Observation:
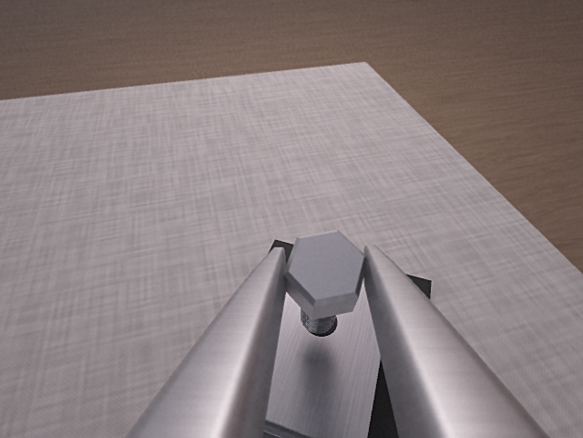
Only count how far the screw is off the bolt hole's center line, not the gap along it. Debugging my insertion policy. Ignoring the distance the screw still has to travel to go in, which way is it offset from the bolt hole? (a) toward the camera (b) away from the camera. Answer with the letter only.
a

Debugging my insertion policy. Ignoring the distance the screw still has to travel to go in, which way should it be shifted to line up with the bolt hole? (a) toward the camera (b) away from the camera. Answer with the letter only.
b

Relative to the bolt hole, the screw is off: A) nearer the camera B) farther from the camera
A

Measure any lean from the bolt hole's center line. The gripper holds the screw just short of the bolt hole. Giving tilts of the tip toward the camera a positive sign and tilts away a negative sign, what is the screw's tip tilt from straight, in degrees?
-14°

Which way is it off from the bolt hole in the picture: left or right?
Left

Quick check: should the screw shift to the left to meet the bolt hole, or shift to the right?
It should shift to the right.
